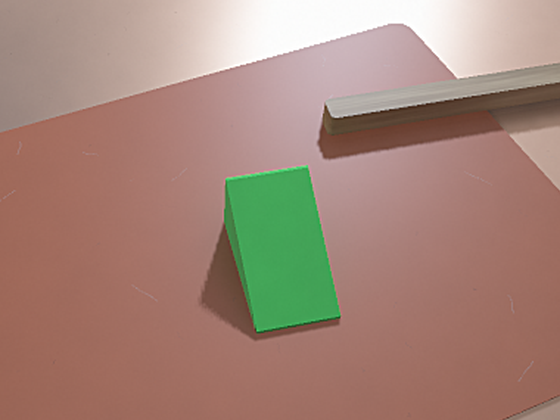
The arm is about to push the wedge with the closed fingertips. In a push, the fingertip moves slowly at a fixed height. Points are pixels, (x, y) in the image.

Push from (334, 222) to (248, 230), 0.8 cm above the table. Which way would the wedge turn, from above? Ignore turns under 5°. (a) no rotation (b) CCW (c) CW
b

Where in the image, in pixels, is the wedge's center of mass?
(276, 238)
